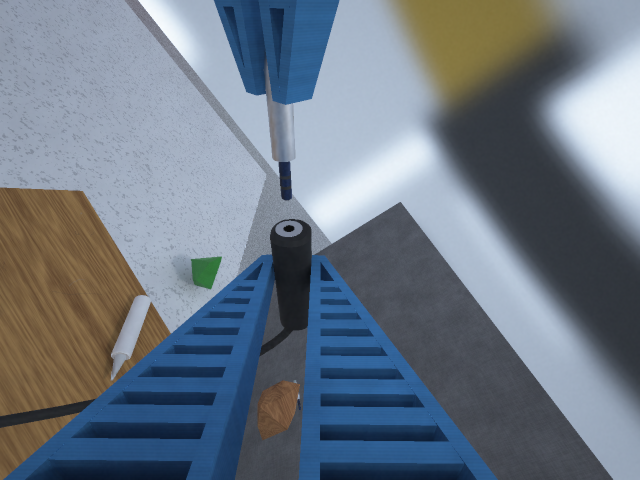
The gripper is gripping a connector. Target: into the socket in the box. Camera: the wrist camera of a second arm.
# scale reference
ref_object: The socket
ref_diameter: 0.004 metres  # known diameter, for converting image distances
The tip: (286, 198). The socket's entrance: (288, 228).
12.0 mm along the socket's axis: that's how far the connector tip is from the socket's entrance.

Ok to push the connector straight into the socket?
Yes. It's lined up and straight, so slide it straight in.

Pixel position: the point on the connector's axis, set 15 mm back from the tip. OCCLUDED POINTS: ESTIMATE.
(283, 153)

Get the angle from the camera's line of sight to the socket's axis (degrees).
53

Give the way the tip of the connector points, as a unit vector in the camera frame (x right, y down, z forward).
[-0.01, 0.78, 0.63]

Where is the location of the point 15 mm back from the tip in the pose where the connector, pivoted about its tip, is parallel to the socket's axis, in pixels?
(283, 153)

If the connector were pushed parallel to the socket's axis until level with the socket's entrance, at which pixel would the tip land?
(288, 228)
